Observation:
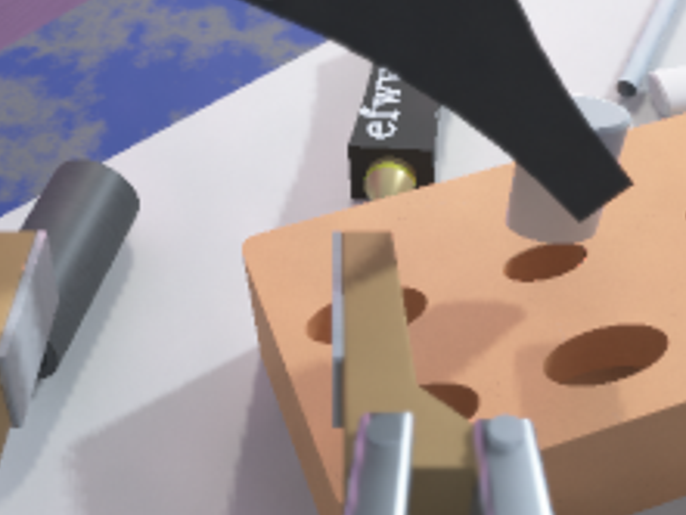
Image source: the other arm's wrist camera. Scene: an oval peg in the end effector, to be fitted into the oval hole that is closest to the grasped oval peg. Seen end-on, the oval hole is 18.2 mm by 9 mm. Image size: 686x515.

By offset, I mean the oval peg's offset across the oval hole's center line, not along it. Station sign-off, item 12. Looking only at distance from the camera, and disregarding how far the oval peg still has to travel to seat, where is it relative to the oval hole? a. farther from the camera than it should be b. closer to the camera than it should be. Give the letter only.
b
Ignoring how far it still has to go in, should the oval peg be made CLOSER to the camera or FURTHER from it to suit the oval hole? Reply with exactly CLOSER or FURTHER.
FURTHER
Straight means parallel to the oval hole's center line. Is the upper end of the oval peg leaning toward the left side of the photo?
No
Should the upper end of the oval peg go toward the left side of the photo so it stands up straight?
Yes
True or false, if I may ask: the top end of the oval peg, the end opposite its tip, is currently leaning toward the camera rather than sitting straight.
True
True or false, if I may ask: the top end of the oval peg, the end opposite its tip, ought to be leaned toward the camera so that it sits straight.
False
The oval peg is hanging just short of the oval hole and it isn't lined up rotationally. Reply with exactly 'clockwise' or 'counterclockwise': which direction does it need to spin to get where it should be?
counterclockwise
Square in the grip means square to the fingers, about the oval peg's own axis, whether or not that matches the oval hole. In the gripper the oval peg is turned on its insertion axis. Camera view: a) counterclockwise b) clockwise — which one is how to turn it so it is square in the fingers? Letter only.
a
